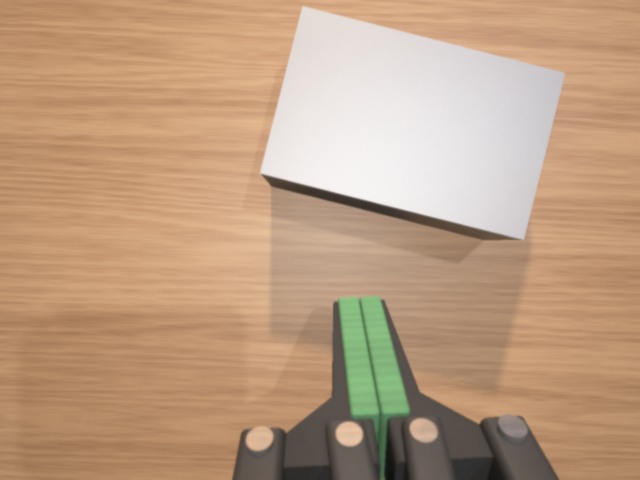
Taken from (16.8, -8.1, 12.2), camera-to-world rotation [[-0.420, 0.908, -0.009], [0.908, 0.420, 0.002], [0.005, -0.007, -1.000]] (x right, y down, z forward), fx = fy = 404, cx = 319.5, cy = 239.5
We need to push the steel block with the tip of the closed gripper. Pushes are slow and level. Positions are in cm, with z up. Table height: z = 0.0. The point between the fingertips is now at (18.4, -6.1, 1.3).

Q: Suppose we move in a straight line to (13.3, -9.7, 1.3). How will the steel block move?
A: It slides, and turns clockwise by about 40° (seen from above).

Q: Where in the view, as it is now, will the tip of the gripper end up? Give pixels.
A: (317, 101)

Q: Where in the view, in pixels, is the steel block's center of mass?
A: (403, 135)

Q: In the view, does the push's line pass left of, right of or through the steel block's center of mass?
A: Left of it

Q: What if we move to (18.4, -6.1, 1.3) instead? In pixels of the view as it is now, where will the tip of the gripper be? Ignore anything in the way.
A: (360, 328)

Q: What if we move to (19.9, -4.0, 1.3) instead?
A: (409, 411)
